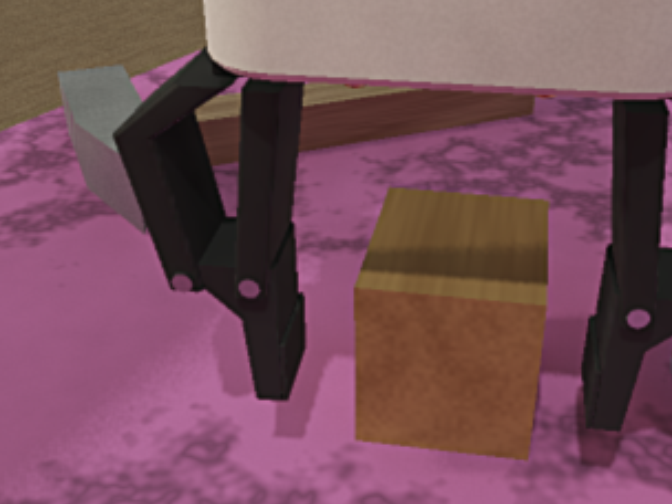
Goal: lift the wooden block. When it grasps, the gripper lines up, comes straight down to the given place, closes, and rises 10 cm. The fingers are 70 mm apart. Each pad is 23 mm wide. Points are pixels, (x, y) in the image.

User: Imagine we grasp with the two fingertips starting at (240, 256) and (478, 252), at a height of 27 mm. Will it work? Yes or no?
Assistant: No
